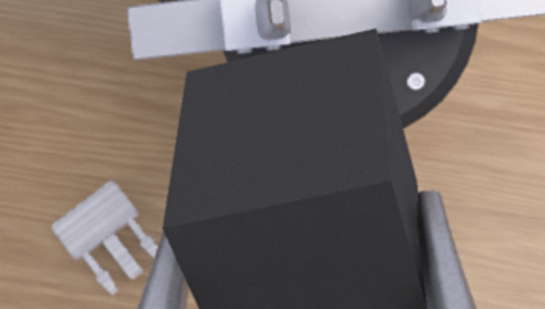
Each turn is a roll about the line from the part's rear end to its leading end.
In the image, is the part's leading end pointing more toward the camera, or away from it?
Away

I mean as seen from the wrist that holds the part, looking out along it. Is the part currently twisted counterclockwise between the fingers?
Yes

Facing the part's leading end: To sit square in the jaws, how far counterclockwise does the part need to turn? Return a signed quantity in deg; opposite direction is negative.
15
